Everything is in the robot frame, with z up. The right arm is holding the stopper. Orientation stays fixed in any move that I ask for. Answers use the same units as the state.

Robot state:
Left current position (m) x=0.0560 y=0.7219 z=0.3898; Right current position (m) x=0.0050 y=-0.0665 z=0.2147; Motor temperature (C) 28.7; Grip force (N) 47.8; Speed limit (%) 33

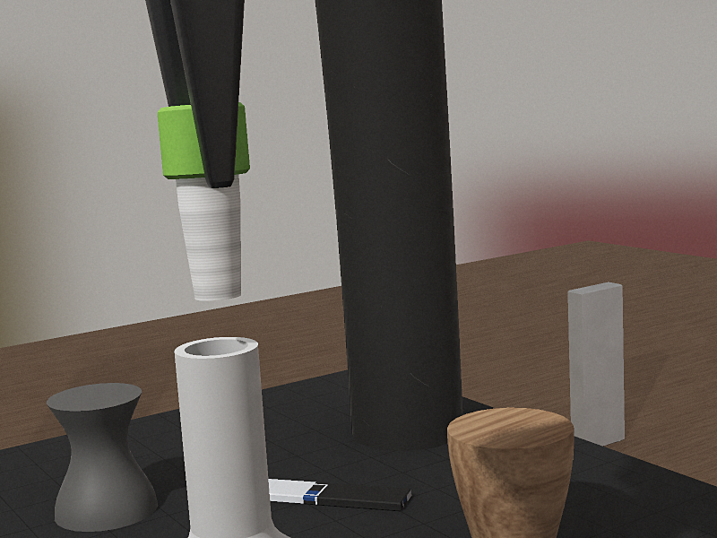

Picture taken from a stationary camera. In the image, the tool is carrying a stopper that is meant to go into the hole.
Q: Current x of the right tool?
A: 0.0050

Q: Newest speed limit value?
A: 33%
